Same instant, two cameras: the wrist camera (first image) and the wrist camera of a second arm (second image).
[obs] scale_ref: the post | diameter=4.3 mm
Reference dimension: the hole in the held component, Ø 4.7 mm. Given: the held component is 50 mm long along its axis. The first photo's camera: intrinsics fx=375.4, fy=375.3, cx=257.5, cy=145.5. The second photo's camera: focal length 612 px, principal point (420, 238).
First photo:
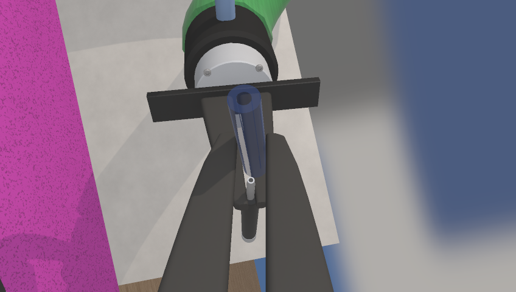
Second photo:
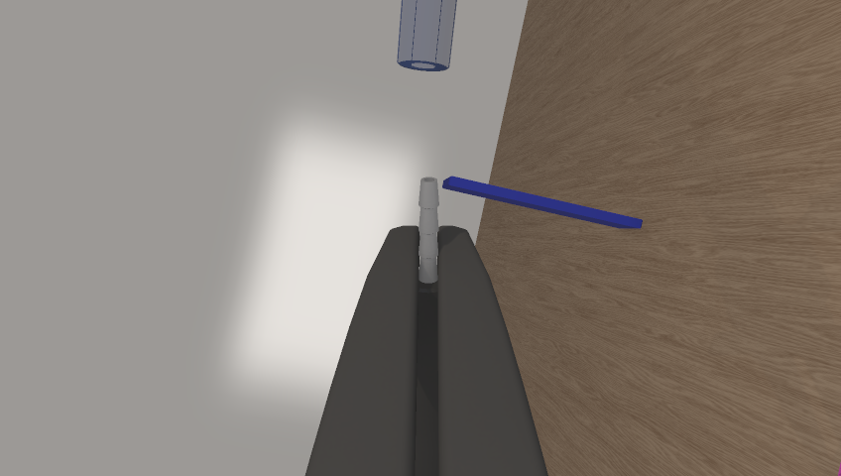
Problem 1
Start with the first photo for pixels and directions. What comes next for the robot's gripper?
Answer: Swing the held component's tail end 5.5° right, pivoting on its leading end. Move the held component 1.8 mm left and 2.5 mm away from the camera. Then slide it straight on.
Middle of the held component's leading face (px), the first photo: (255, 166)
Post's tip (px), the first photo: (250, 180)
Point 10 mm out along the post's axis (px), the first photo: (251, 172)
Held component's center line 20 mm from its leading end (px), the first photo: (251, 144)
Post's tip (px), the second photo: (429, 179)
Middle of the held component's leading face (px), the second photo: (423, 65)
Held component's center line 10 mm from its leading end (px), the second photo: (428, 10)
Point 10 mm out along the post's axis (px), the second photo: (429, 131)
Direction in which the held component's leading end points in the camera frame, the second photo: [-0.09, 0.89, 0.45]
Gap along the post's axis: 22.2 mm
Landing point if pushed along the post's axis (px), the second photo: (422, 175)
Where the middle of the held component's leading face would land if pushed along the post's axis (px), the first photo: (254, 185)
